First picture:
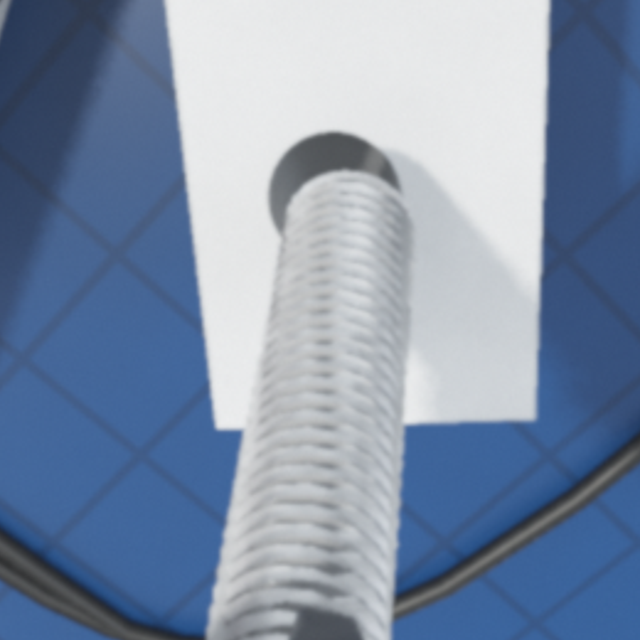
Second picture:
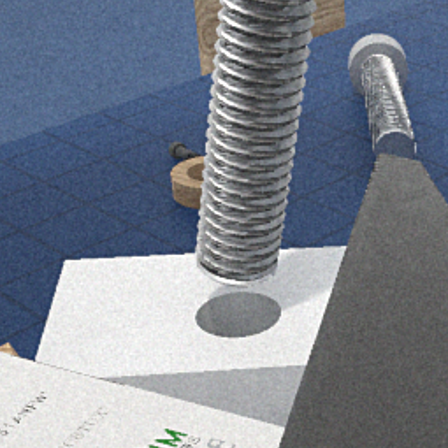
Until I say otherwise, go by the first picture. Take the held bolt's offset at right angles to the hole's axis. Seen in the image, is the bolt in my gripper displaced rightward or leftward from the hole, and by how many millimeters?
Rightward, 2.6 mm

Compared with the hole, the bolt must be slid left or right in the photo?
Left

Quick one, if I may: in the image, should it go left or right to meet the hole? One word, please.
left

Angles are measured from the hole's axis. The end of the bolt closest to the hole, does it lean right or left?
It leans right.

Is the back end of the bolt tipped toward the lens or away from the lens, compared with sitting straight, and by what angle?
Away from the lens, 11°

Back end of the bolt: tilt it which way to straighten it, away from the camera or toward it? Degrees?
Toward the camera, 11°
